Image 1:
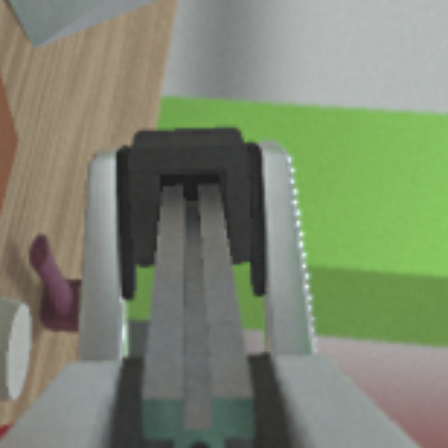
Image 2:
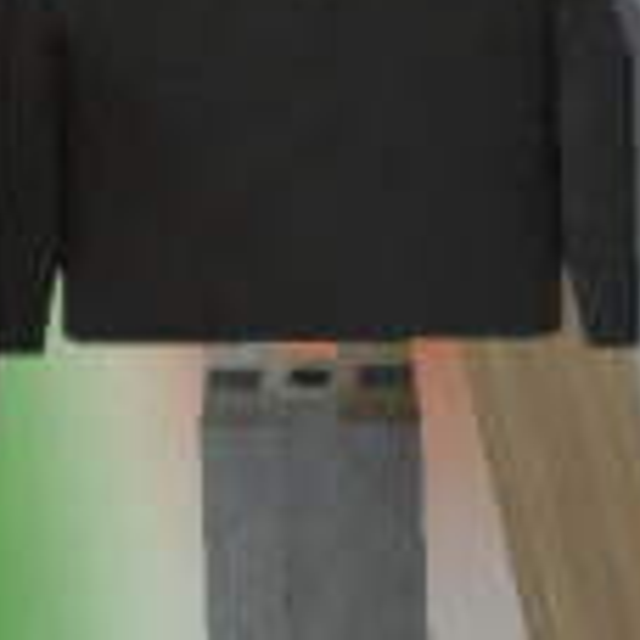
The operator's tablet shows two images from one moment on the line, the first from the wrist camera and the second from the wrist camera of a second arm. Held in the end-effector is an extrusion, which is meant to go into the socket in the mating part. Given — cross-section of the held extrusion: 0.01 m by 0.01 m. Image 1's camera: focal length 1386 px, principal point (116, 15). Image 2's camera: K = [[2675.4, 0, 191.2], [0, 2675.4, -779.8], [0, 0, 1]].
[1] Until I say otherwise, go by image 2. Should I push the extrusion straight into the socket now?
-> Yes. It's lined up and straight, so slide it straight in.
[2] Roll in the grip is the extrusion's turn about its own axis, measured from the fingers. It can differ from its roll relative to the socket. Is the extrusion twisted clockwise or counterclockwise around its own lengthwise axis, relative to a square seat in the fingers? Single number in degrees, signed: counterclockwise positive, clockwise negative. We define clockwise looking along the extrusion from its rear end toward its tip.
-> 0
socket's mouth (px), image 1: (190, 206)
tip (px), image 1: (191, 212)
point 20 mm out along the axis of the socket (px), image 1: (190, 226)
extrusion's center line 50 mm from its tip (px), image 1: (193, 274)
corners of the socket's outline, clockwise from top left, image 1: (157, 176), (220, 174), (222, 235), (160, 237)
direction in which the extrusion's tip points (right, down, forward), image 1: [0.05, -0.03, 1.00]
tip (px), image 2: (309, 377)
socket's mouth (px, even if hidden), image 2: (310, 245)
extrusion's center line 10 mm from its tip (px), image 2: (316, 590)
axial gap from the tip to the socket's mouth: 6 mm
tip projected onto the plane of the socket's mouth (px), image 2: (305, 246)
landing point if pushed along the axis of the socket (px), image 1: (191, 206)
